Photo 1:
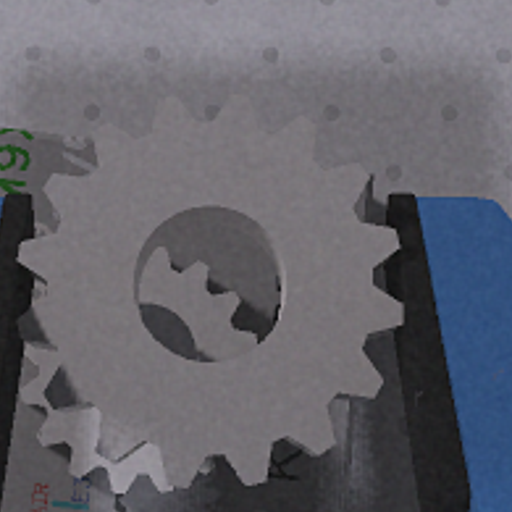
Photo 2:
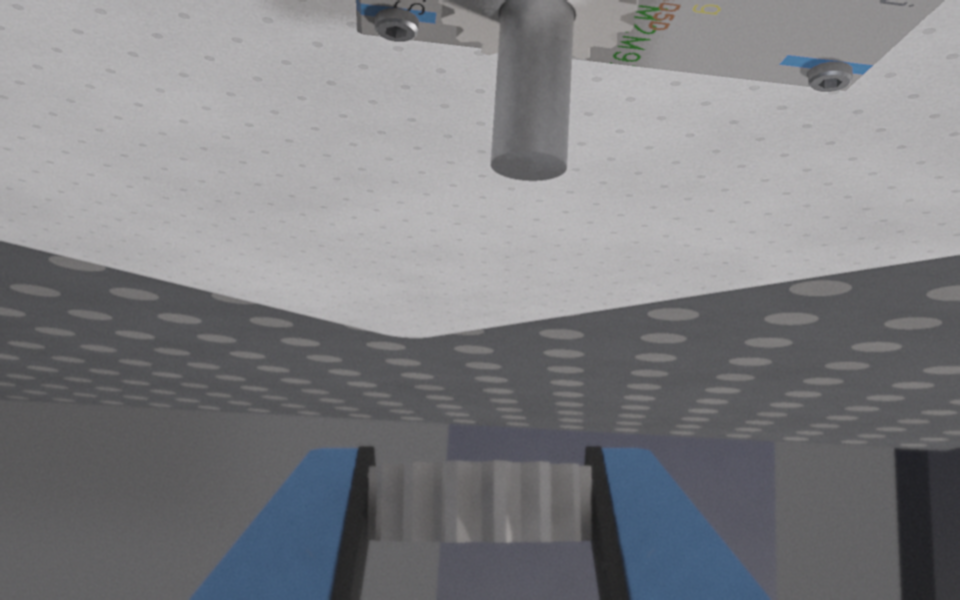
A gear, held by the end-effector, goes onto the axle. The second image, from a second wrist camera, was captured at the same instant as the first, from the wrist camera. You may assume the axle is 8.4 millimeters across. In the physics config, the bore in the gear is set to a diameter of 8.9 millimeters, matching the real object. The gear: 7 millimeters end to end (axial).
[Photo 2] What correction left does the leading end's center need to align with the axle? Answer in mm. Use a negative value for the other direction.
-3.2
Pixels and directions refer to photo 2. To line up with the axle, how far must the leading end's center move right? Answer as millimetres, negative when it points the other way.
3.2
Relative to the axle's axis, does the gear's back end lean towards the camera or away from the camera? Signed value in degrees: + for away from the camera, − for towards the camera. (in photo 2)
0
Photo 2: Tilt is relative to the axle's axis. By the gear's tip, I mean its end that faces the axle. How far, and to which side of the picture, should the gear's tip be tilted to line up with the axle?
4° to the right
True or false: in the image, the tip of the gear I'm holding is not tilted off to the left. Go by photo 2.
False
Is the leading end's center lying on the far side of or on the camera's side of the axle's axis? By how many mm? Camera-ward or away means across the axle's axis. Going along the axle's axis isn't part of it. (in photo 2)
1.8 mm to the far side
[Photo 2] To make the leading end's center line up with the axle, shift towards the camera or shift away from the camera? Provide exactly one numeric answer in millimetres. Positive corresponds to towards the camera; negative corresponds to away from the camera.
1.8
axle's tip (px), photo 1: x=145, y=355
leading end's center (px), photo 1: x=209, y=295
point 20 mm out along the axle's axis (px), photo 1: x=152, y=339
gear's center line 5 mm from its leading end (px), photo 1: x=209, y=286
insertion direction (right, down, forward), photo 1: [-0.07, 0.31, 0.95]
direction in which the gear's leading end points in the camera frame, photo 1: [0.00, 0.32, 0.95]
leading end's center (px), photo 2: x=480, y=467
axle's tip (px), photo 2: x=528, y=166
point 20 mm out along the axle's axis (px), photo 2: x=518, y=347
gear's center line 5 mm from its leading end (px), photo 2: x=480, y=518
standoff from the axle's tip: 32.4 mm
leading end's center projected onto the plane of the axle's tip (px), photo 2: x=499, y=171
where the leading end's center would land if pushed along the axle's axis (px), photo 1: x=184, y=332
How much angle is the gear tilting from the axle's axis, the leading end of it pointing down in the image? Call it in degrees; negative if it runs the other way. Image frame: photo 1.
0
